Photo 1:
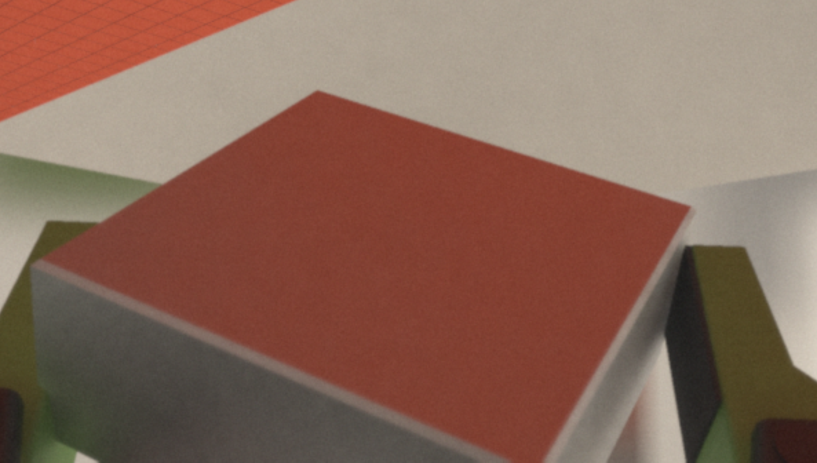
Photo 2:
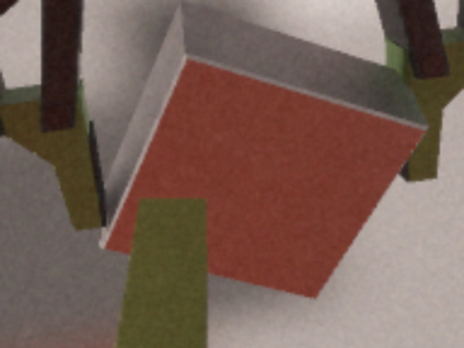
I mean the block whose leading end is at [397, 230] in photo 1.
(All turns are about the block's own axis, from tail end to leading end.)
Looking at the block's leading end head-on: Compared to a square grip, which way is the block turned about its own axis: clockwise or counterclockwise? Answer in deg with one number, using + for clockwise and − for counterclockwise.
26
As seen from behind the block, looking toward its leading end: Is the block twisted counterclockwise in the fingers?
Yes
